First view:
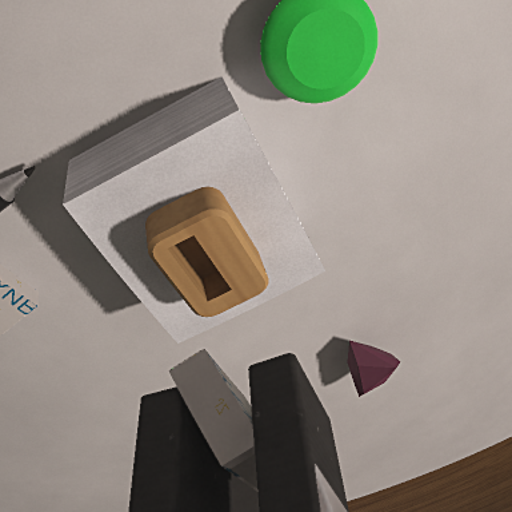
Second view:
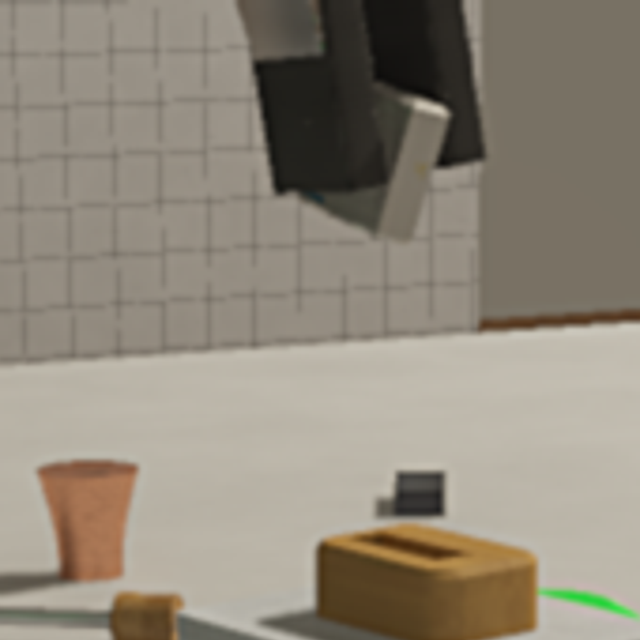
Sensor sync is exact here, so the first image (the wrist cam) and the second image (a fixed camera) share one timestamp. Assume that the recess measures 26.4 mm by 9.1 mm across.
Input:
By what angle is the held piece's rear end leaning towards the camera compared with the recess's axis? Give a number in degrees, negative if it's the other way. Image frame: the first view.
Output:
-6

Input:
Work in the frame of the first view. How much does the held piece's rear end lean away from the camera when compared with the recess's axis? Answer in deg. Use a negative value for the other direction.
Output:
6
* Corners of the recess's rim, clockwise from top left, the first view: (167, 248), (193, 235), (231, 289), (207, 301)
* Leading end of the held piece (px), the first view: (207, 382)
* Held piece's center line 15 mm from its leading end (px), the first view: (240, 435)
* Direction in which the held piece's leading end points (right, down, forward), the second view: [-0.28, 0.91, 0.31]

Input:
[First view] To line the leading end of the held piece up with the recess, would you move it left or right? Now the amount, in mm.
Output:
4.3 mm right

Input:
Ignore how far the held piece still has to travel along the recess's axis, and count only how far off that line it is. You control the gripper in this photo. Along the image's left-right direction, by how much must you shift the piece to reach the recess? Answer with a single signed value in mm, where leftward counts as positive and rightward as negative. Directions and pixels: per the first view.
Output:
-4.3 mm
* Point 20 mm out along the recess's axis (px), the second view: (407, 440)
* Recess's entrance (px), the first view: (200, 270)
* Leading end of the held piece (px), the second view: (353, 224)
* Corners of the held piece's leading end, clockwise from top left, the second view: (304, 205), (331, 211), (403, 244), (376, 238)

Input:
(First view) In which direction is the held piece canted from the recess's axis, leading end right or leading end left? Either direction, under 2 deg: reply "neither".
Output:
Left

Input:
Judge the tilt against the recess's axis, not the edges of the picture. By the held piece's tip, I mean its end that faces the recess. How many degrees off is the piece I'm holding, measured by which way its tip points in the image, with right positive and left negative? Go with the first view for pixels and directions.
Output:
-16°
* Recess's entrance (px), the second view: (407, 546)
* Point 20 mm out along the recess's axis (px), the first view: (210, 313)
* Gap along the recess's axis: 58.1 mm
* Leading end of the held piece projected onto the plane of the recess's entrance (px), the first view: (178, 230)

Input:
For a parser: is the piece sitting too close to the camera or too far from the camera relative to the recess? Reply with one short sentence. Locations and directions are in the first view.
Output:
It is too close to the camera.

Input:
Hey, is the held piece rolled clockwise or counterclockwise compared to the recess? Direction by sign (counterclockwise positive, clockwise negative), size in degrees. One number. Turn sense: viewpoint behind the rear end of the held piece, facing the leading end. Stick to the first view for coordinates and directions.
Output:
-3
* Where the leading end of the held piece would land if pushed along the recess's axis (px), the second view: (355, 530)
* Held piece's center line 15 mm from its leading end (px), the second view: (376, 145)

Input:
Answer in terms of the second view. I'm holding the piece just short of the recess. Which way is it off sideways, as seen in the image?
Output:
Left.
